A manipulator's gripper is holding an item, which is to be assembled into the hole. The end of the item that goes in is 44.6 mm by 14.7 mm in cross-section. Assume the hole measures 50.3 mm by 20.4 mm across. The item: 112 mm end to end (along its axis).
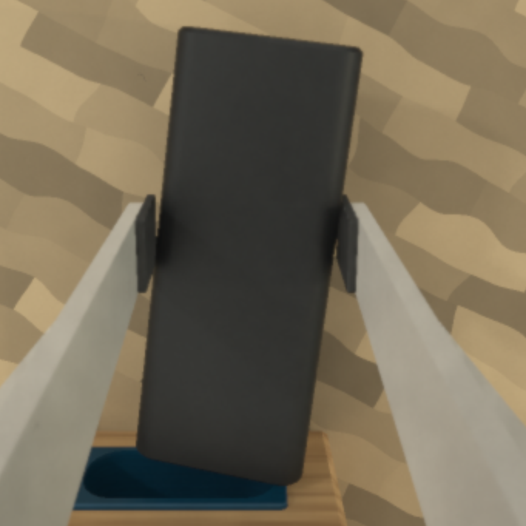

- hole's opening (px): (180, 472)
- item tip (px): (218, 456)
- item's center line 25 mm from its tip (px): (229, 369)
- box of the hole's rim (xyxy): [82, 450, 276, 498]
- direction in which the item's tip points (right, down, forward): [-0.12, 0.98, 0.15]
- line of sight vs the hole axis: 57°
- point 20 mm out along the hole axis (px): (180, 399)
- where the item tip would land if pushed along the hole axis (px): (219, 469)
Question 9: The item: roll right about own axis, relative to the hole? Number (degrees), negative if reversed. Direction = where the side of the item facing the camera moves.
-8
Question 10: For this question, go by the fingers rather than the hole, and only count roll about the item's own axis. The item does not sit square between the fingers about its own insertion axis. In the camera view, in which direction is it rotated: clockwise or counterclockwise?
Clockwise
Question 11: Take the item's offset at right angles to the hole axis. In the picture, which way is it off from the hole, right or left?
right
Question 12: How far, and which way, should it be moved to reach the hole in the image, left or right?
10.1 mm left
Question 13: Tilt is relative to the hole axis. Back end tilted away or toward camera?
toward
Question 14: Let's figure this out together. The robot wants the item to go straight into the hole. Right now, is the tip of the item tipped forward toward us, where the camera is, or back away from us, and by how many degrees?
Back away from us, 5 degrees.
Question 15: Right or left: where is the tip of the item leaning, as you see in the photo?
left
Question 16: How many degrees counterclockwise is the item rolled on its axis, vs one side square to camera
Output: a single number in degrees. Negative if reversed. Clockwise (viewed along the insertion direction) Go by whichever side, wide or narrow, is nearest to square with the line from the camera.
-6
